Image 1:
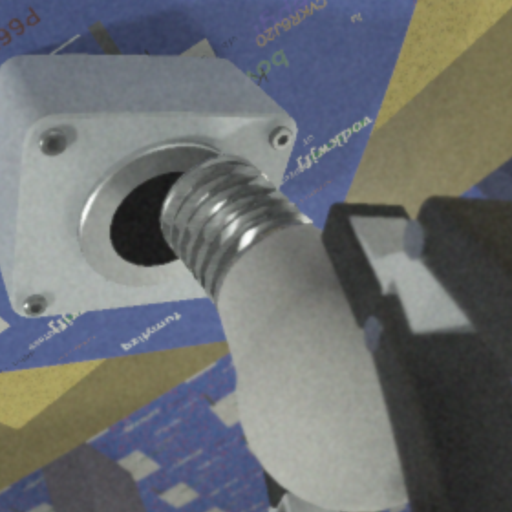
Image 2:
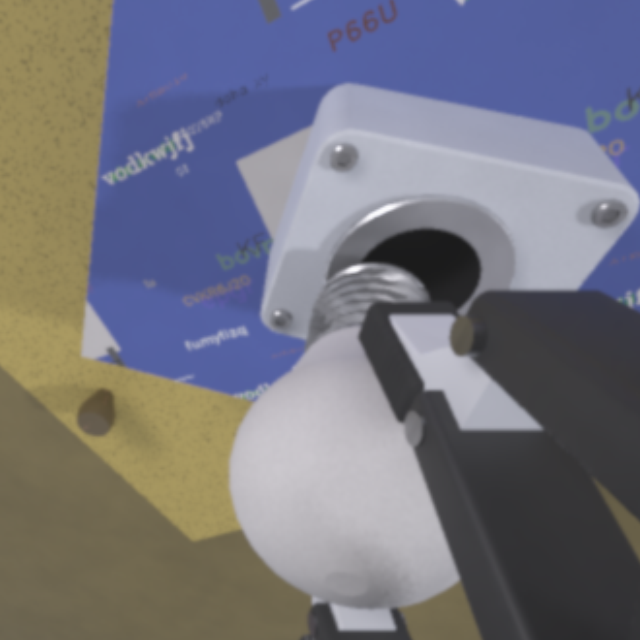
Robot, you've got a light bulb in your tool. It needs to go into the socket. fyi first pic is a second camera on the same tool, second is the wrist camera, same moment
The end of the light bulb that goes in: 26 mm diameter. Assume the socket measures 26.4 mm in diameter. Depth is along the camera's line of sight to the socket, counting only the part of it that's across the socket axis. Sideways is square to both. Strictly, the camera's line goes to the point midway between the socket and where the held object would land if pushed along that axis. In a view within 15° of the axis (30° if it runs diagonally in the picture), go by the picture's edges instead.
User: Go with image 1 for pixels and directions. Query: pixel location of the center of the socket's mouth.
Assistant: (165, 221)
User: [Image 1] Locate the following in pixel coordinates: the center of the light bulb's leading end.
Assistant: (209, 202)
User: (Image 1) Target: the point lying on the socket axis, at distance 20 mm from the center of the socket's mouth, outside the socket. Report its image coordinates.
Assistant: (202, 280)
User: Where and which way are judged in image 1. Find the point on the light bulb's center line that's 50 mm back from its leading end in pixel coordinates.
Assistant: (347, 369)
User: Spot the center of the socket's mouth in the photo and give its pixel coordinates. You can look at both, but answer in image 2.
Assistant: (415, 280)
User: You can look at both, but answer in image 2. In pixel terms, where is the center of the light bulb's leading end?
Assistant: (370, 308)
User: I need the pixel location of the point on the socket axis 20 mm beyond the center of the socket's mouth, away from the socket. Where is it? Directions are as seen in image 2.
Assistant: (424, 332)
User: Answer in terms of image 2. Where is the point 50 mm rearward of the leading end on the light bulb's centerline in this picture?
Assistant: (356, 462)
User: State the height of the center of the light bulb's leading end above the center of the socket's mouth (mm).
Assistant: 4.0 mm
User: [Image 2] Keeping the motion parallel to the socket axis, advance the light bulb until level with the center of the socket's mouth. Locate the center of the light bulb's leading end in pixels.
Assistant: (369, 299)
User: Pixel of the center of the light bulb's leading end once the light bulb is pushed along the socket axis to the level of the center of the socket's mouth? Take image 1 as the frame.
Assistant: (202, 191)
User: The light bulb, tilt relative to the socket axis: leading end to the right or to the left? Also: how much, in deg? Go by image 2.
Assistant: right, 4°
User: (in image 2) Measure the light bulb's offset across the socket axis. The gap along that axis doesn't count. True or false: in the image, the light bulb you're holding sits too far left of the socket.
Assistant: True
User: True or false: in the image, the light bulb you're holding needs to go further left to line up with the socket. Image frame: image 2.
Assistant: False
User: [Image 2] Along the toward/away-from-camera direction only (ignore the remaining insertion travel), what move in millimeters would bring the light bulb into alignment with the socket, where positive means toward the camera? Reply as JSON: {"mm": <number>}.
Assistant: {"mm": 3.2}
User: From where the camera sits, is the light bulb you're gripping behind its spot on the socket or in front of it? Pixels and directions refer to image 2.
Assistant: Behind
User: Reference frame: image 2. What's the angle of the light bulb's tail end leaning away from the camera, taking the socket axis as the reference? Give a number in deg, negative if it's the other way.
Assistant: -2
